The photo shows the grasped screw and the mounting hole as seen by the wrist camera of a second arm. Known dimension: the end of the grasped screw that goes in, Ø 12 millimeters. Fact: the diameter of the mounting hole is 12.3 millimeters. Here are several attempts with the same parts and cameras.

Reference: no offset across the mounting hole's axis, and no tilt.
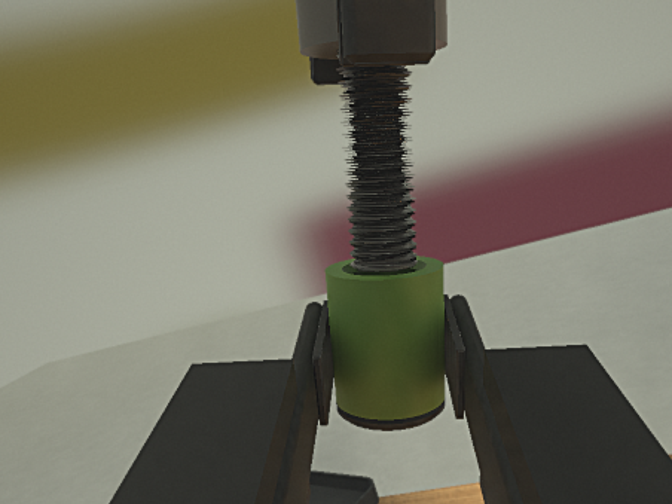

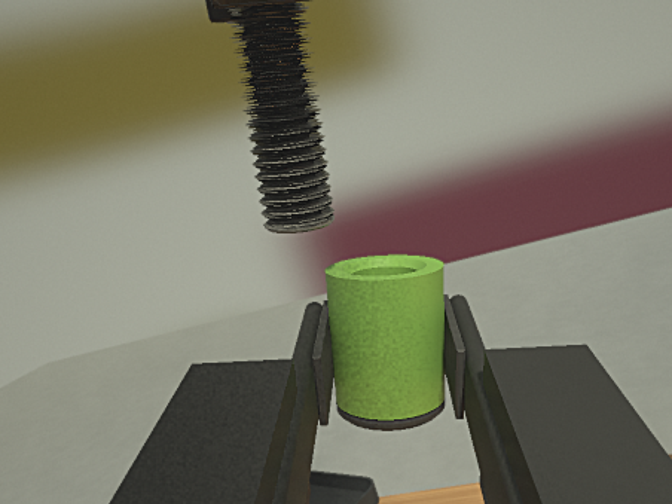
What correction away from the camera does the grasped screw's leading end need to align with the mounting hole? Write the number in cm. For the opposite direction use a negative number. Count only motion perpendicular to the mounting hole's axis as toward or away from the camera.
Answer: 0.28
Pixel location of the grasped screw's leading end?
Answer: (300, 224)
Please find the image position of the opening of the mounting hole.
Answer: (384, 266)
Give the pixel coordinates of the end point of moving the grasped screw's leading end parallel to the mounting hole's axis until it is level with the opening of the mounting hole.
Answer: (305, 274)
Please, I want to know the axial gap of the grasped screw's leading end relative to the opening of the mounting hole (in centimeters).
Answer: 0.85

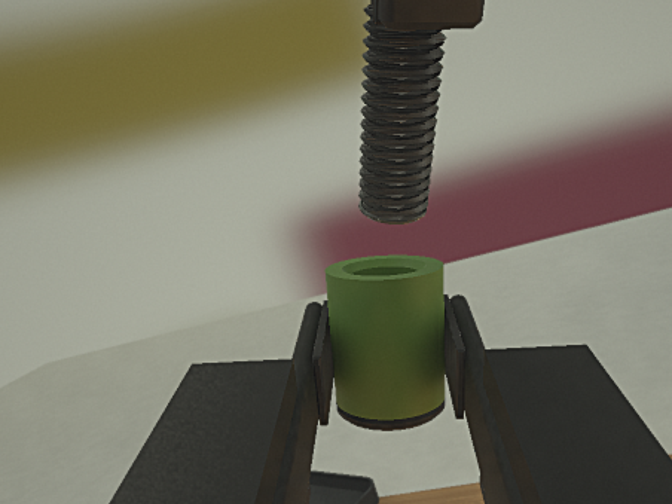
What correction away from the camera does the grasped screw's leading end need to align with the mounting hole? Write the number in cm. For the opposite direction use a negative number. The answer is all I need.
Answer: -0.02
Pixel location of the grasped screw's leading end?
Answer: (392, 209)
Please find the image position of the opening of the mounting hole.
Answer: (384, 266)
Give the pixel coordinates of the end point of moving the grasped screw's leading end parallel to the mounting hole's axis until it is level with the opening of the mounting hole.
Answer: (395, 265)
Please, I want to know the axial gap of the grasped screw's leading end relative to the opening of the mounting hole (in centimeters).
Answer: 0.97

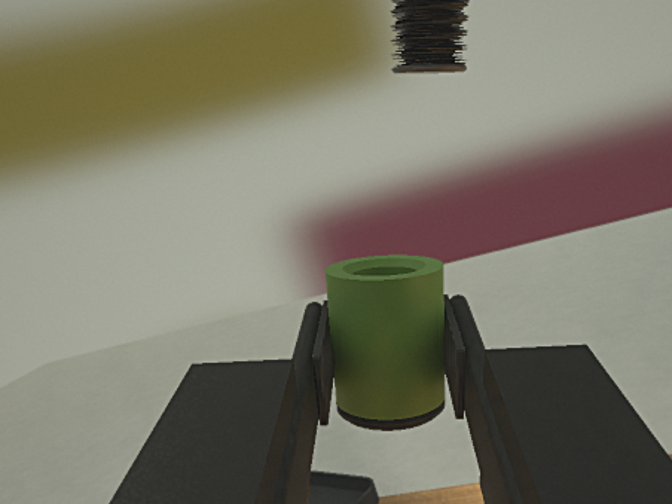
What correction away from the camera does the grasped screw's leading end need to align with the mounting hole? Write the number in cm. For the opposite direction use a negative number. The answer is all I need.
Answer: 0.14
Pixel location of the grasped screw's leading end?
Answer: (429, 72)
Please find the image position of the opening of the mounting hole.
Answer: (384, 266)
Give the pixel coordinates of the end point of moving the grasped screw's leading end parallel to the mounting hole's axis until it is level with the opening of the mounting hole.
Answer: (433, 266)
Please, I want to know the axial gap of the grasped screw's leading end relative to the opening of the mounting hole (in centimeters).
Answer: 3.02

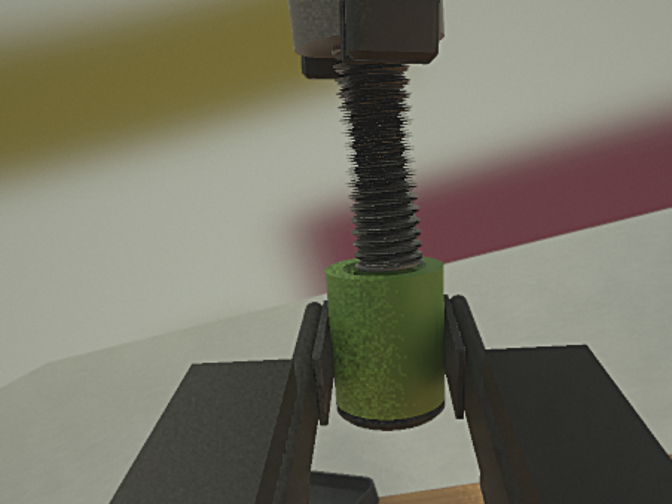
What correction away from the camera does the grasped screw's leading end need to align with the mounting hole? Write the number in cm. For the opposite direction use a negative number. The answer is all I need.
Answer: 0.25
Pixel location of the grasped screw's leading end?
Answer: (389, 265)
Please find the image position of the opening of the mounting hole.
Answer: (384, 266)
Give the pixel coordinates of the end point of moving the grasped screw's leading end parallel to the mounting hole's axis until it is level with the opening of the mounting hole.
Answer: (389, 269)
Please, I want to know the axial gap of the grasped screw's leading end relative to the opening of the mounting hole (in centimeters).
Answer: 0.06

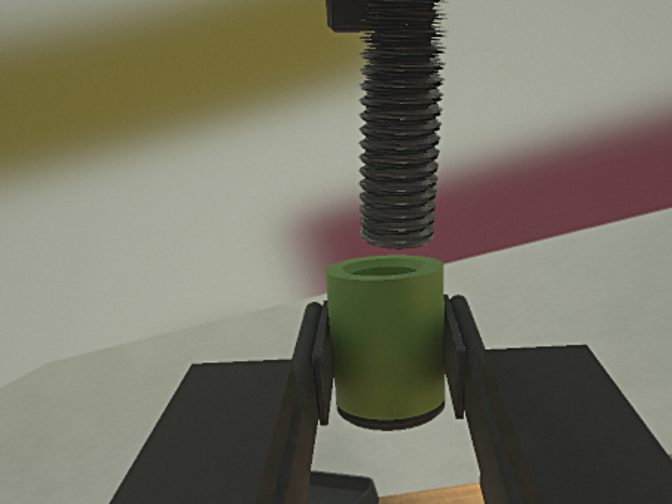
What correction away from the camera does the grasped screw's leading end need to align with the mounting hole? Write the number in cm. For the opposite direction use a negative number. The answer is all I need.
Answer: 0.88
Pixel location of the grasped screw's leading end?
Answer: (396, 236)
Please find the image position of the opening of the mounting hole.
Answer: (384, 266)
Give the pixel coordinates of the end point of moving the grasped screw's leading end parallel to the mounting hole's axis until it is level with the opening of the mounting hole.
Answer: (398, 276)
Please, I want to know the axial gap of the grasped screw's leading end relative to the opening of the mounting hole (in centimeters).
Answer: 0.64

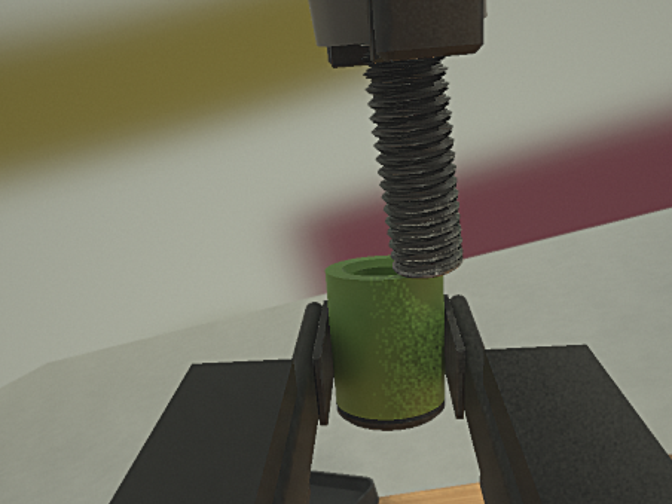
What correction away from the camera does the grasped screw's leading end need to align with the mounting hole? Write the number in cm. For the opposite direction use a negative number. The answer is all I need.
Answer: 0.65
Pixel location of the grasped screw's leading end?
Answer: (428, 264)
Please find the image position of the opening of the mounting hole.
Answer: (384, 266)
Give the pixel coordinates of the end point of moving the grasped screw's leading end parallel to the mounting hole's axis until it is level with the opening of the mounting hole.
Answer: (428, 272)
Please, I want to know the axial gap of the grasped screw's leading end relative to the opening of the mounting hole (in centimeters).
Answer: 0.14
